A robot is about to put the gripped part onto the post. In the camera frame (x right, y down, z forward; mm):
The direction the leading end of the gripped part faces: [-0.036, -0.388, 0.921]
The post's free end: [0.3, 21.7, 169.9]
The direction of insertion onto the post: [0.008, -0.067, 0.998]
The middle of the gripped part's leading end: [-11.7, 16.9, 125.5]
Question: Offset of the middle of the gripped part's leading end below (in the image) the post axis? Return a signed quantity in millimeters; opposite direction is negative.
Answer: -7.8

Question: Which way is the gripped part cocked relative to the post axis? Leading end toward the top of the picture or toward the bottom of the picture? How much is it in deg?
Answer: up, 19 degrees

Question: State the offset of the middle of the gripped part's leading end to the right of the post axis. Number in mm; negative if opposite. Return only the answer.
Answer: -11.6

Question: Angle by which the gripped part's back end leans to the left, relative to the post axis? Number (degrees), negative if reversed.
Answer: -2
